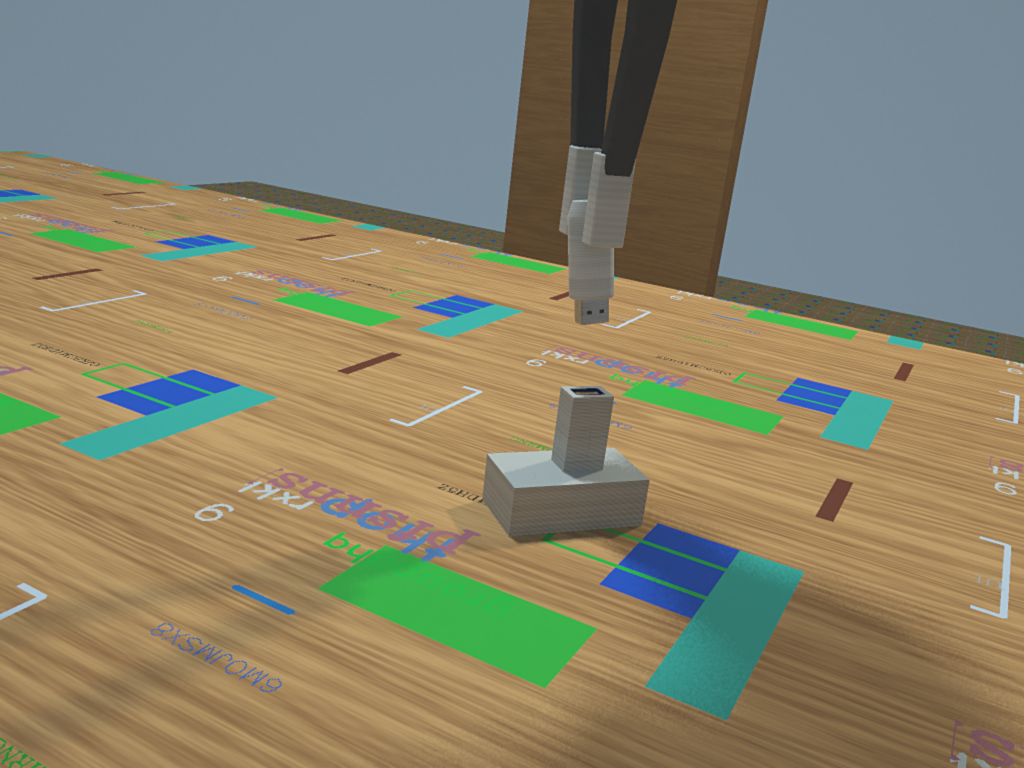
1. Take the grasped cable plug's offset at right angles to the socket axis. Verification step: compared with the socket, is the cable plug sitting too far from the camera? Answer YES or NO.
YES

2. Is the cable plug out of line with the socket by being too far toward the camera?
No

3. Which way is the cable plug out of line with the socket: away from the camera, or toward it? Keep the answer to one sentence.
It is out of line away from the camera.

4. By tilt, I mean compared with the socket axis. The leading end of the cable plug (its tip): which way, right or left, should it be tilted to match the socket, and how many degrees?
Left, 8.5°

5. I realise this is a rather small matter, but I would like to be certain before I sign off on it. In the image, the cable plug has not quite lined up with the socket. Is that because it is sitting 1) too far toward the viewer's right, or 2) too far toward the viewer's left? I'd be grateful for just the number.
2

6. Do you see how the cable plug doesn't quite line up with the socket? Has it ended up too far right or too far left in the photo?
It's ended up too far left.
